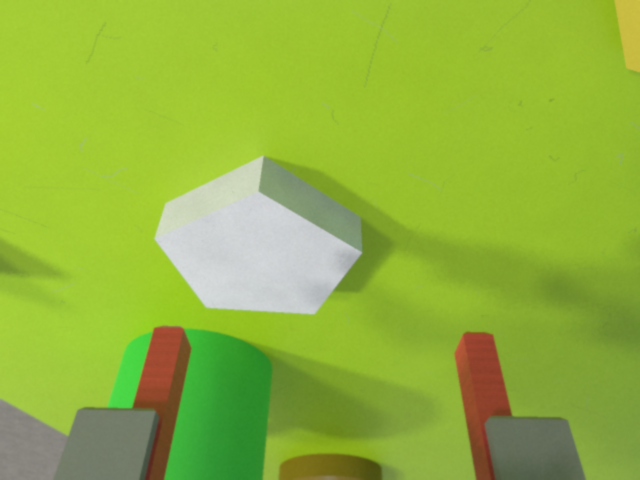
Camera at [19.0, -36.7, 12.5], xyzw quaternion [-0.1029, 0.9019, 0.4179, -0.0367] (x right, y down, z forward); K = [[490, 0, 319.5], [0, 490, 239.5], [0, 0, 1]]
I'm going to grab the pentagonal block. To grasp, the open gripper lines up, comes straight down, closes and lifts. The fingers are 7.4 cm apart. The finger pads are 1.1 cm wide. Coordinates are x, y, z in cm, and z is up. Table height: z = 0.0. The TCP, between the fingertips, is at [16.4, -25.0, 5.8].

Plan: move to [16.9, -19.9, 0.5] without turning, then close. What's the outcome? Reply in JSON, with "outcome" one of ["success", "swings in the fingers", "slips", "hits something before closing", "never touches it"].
{"outcome": "success"}
